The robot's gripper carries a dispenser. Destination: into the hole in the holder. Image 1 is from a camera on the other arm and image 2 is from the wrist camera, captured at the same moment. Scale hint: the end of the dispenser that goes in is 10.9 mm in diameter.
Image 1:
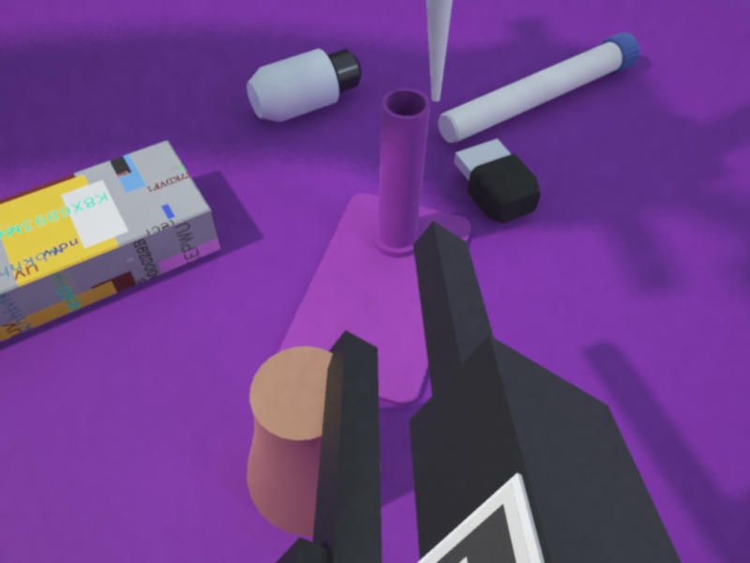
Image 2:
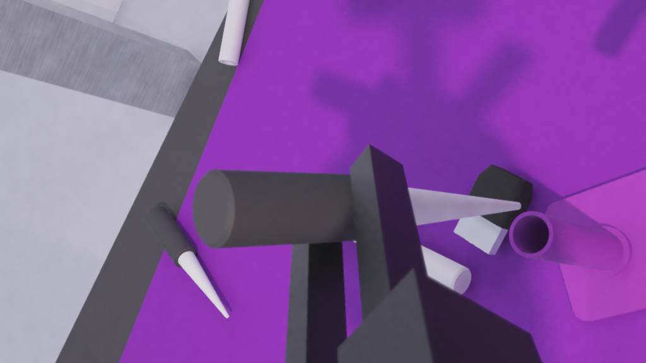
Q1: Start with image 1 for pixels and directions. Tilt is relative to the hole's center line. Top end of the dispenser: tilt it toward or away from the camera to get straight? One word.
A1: toward
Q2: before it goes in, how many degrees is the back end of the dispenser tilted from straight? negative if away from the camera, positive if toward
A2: -9.7°
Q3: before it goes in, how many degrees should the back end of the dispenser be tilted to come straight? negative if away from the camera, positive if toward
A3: +9.7°
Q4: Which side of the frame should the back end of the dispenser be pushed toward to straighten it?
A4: Right
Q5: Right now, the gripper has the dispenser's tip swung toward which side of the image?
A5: Right
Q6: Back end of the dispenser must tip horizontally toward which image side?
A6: Right
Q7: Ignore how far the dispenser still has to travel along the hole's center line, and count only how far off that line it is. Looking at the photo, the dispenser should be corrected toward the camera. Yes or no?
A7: No
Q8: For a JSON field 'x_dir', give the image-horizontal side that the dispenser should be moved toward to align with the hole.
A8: left
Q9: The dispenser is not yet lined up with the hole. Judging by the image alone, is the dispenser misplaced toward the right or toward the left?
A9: Toward the right
